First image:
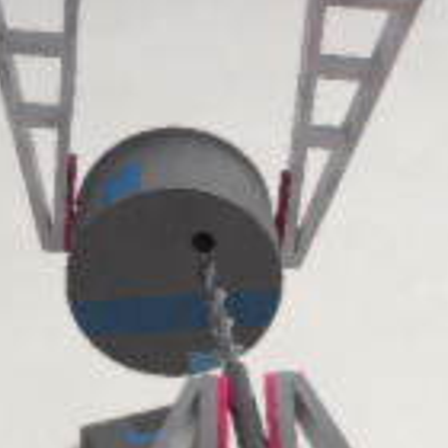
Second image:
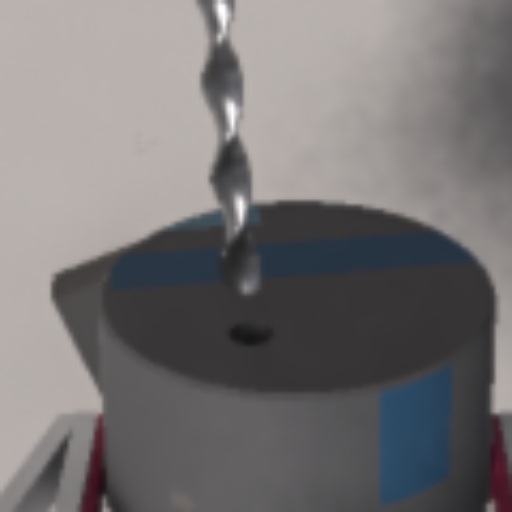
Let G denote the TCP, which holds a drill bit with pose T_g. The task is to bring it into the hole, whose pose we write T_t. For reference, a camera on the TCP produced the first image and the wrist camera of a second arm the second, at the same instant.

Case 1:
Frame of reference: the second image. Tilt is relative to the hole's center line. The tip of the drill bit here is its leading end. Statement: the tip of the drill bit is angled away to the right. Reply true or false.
true

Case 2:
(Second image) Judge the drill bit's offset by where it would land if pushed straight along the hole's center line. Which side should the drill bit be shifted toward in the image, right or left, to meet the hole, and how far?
Right, 0.8 mm

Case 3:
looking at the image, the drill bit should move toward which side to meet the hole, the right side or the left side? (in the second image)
the right side

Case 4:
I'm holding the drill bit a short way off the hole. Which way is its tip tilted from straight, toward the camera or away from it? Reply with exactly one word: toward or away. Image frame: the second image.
away

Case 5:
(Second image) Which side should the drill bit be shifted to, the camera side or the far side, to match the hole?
The camera side, 2.0 mm.

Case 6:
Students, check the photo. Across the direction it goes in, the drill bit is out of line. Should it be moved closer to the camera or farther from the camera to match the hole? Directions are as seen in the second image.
Closer

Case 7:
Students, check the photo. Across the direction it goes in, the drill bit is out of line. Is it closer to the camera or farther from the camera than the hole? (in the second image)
Farther
